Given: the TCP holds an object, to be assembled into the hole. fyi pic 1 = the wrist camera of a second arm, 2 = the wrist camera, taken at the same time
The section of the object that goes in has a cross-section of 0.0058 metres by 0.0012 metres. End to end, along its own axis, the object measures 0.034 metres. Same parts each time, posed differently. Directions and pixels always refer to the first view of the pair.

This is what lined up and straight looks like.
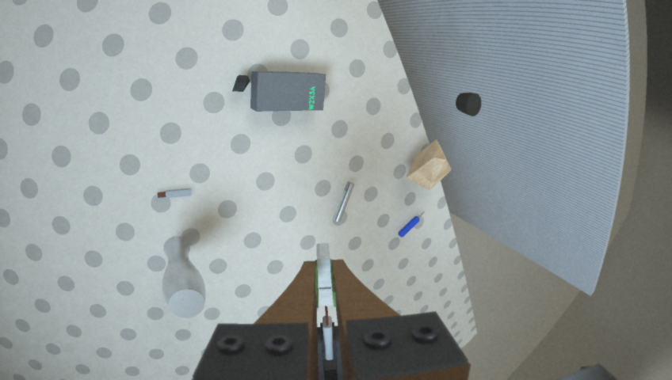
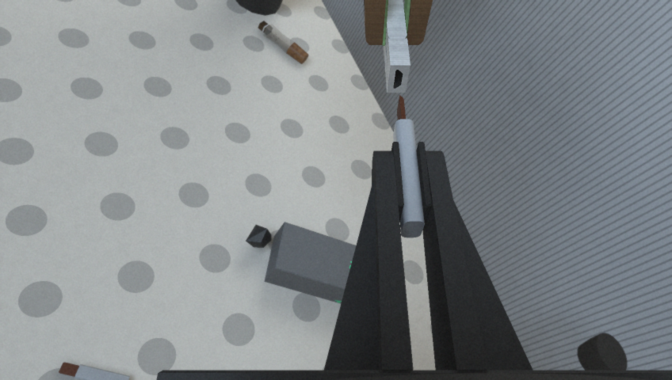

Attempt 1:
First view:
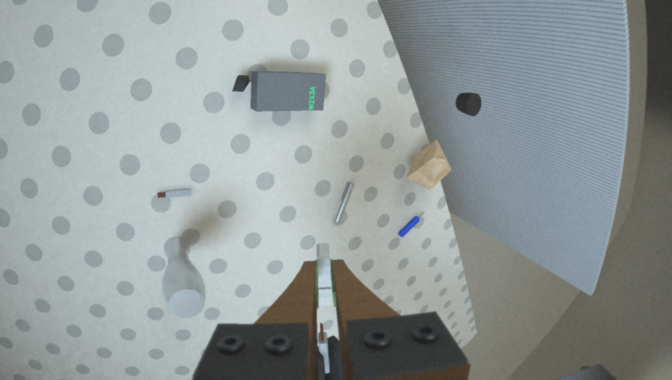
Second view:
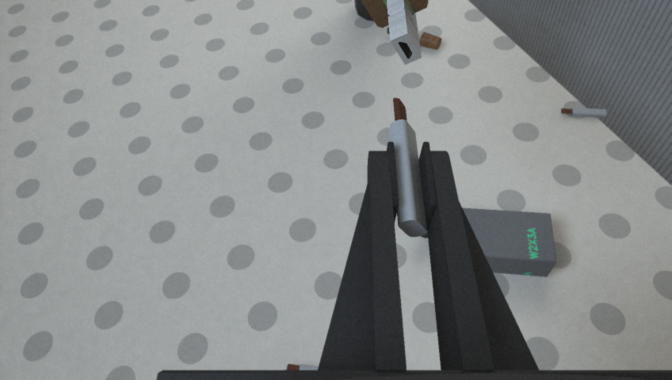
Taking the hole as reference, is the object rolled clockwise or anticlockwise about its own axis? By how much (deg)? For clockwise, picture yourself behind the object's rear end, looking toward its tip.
1° anticlockwise

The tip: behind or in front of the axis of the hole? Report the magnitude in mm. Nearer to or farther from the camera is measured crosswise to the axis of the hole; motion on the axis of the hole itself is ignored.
0.9 mm in front

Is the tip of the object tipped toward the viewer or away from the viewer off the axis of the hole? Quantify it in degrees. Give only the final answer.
1° away
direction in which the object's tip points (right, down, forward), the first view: [-0.03, -0.90, -0.44]
